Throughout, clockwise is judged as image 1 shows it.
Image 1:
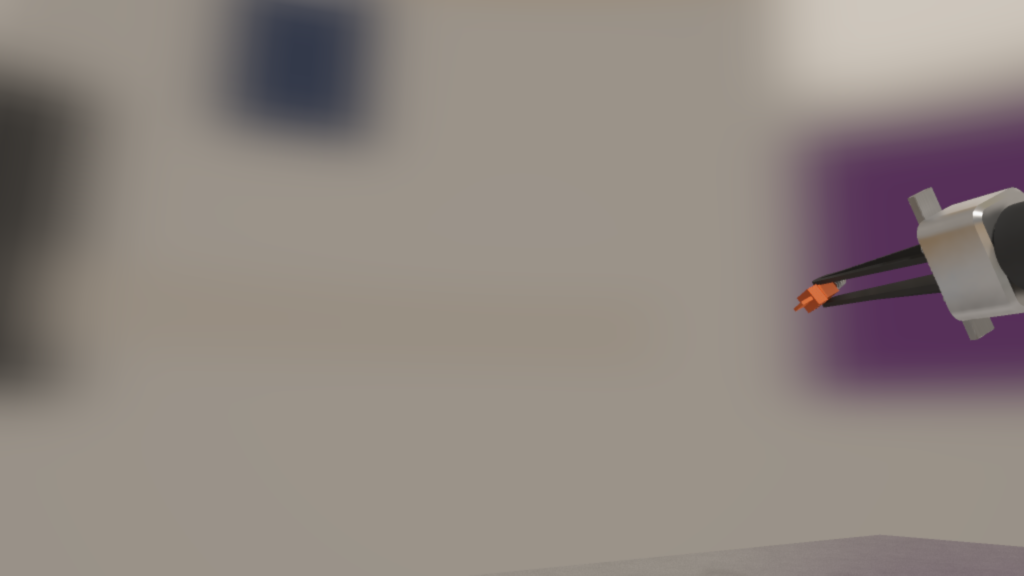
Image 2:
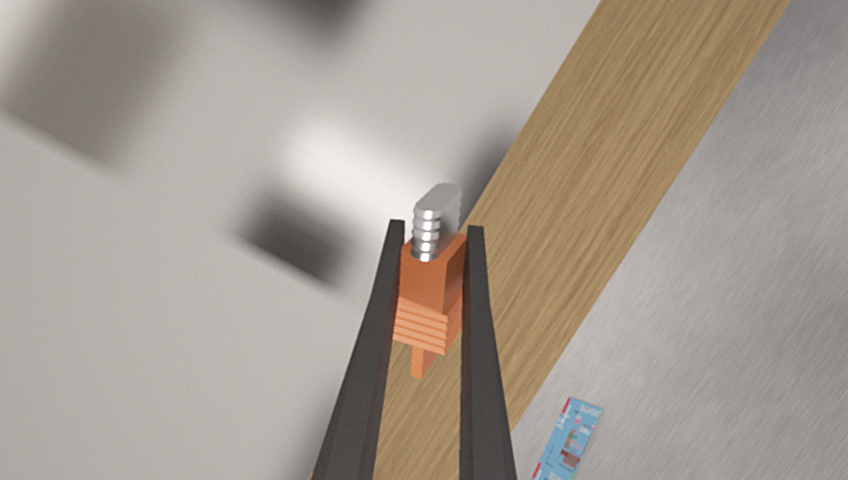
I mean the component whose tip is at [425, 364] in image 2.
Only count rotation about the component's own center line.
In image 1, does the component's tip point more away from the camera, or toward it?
Toward
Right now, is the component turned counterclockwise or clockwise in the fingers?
Counterclockwise
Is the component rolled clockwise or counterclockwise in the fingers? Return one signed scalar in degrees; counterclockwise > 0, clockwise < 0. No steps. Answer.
20
